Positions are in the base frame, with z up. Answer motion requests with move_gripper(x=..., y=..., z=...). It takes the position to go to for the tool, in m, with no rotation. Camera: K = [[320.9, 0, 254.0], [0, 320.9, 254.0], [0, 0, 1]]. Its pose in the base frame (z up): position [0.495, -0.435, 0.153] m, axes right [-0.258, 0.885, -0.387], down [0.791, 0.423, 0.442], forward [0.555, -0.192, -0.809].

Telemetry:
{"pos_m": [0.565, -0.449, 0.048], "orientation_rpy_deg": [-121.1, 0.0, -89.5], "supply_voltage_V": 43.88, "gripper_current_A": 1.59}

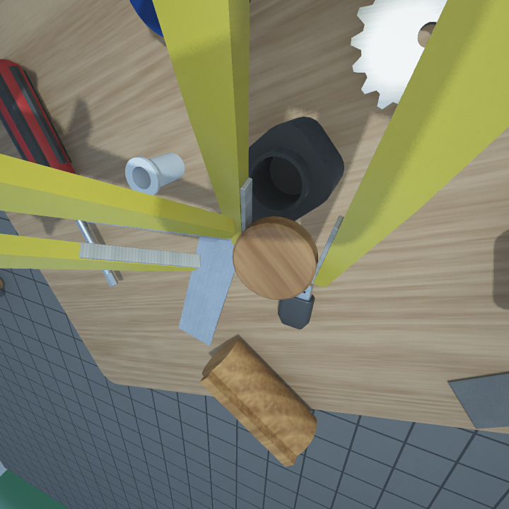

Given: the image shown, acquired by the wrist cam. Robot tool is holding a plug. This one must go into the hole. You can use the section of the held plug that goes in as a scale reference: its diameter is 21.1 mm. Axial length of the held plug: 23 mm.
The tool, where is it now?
[0.565, -0.449, 0.048]

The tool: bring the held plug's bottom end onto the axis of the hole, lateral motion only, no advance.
move_gripper(x=0.547, y=-0.461, z=0.048)

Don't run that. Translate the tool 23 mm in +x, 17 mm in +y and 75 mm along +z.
move_gripper(x=0.588, y=-0.432, z=0.123)
